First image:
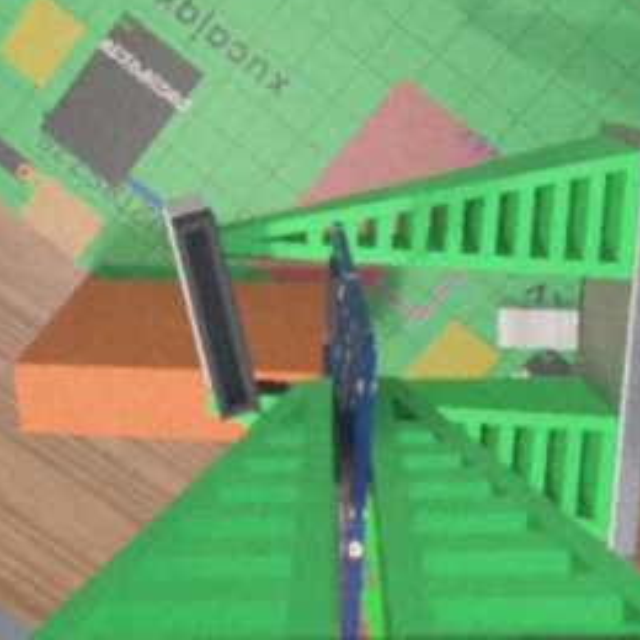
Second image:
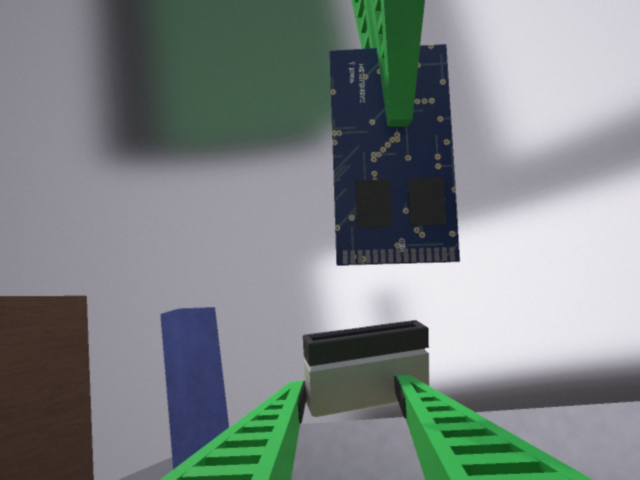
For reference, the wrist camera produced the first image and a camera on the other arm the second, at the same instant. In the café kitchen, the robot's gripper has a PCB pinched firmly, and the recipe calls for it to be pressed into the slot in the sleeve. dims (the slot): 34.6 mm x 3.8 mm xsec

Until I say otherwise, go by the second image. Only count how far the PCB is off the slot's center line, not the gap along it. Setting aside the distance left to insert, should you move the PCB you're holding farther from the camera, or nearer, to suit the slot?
Farther
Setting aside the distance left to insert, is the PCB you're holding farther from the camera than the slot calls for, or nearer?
Nearer
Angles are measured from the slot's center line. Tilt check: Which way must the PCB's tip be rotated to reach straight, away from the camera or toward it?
The tip must be rotated 13° away from the camera.
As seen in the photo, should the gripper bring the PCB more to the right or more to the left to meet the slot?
It should bring it more to the left.
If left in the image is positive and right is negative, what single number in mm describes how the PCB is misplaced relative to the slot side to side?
-9.4 mm
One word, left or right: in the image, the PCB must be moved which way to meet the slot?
left
